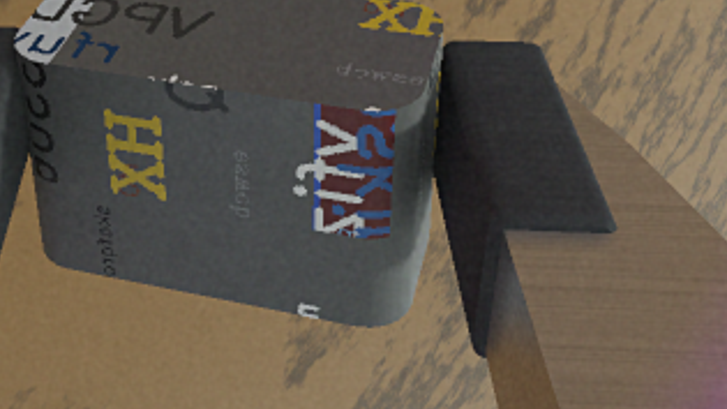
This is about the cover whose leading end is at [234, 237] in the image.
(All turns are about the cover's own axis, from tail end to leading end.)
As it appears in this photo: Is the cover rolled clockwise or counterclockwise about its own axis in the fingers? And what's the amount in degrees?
clockwise, 16 deg
